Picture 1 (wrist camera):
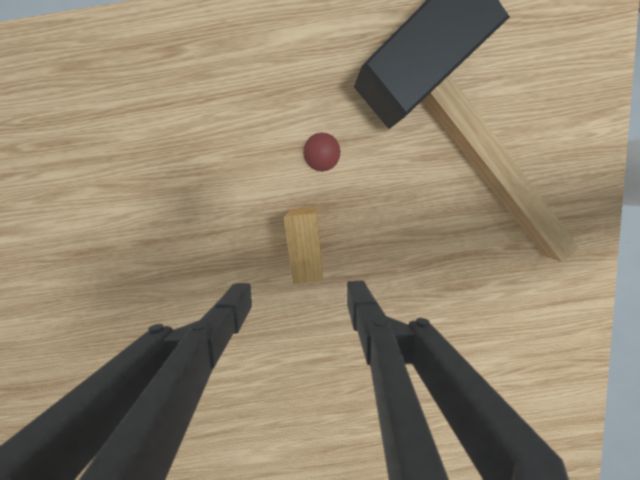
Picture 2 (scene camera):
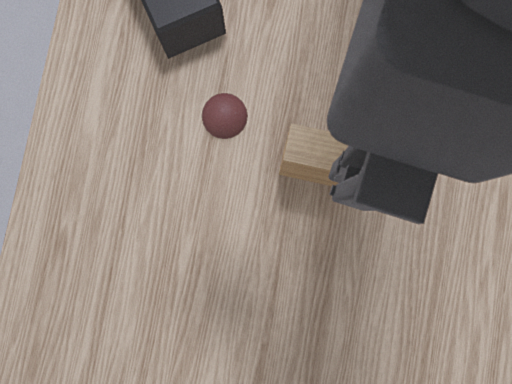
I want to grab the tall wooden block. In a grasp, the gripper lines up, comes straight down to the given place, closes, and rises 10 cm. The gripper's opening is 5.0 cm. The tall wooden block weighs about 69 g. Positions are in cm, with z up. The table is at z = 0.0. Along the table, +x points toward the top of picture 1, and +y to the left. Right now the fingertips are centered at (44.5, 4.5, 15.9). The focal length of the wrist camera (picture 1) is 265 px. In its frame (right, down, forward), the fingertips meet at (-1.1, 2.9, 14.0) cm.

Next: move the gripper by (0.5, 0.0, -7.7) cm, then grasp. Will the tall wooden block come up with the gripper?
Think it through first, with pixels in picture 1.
Open fingertips: (273, 251) and (335, 250)
Their height above the table: 8.2 cm
Way in: clear.
Between the pads: nothing. They close 0.8 cm short of it.
Answer: No.
